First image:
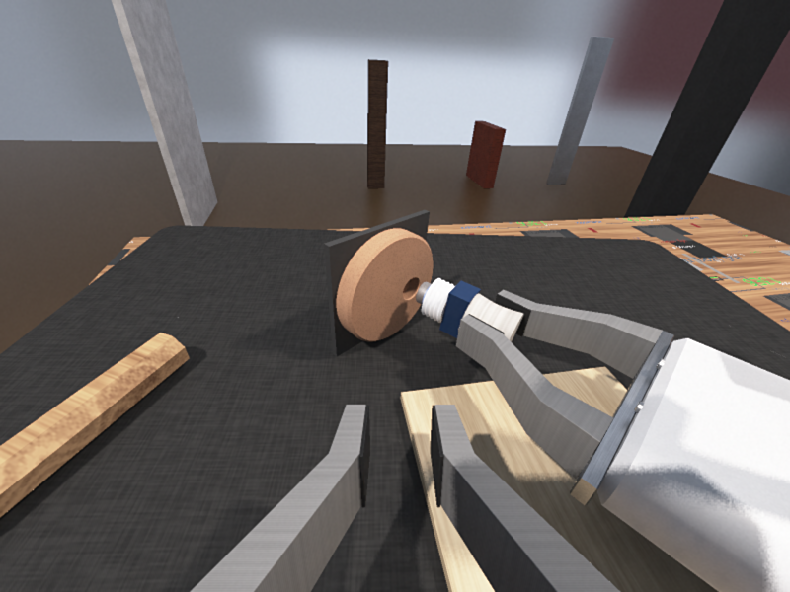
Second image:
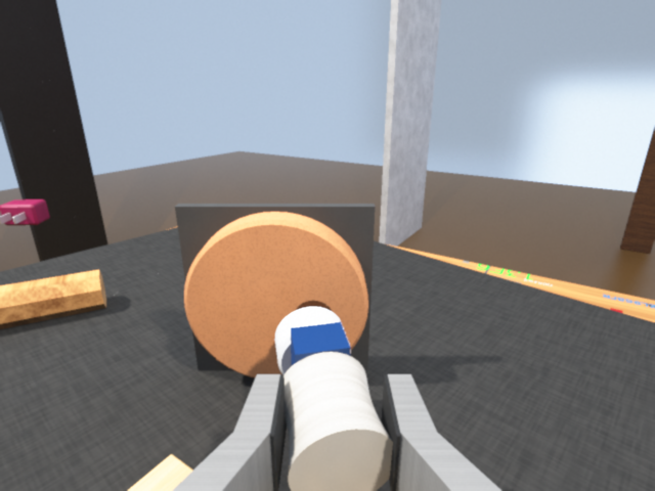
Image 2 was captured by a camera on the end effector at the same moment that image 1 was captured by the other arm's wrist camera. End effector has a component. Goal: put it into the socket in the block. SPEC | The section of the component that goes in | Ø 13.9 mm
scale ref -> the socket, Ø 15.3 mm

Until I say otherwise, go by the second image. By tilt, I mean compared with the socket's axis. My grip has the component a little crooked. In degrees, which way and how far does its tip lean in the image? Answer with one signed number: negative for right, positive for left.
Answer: 12°

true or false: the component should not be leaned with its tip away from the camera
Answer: false

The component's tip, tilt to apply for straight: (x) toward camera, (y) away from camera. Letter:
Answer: y

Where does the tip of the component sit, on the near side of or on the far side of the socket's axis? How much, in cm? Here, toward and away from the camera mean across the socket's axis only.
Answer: Near side, 0.39 cm

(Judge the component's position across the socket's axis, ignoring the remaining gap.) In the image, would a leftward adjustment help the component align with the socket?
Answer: No

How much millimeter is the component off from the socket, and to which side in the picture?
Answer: 2.6 mm to the left
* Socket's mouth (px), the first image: [411, 288]
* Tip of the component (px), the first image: [421, 291]
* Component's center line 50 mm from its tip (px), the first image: [496, 327]
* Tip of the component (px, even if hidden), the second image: [306, 323]
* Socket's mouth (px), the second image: [313, 318]
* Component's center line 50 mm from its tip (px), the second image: [335, 436]
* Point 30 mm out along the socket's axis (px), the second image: [310, 366]
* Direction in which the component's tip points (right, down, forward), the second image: [-0.20, -0.42, 0.89]
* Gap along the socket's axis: 1.01 cm
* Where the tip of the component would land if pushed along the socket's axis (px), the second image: [307, 309]
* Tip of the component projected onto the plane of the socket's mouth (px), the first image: [409, 284]

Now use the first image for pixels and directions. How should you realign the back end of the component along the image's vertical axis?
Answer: Tilt it down

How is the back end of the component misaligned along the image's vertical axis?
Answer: Tilted up
